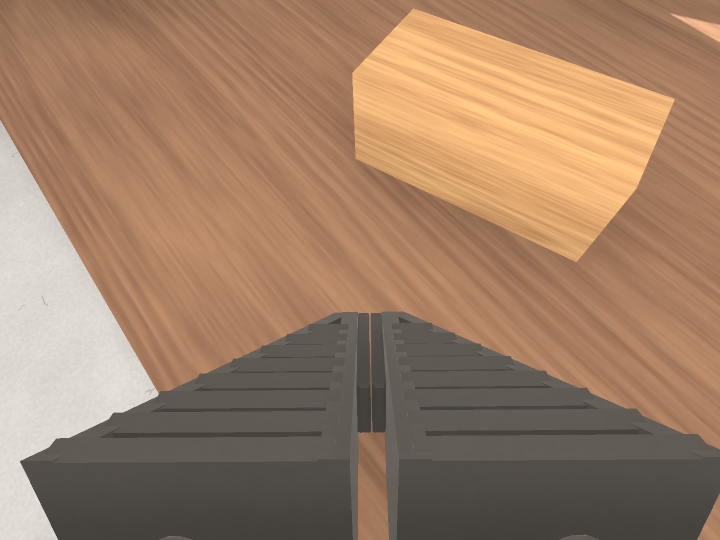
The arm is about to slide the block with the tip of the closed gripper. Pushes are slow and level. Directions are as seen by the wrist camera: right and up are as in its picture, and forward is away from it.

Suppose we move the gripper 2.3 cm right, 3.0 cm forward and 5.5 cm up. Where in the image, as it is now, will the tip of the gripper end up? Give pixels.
[455, 104]

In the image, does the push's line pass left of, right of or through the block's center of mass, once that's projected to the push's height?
Left of it

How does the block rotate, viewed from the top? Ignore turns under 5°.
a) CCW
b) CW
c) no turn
b
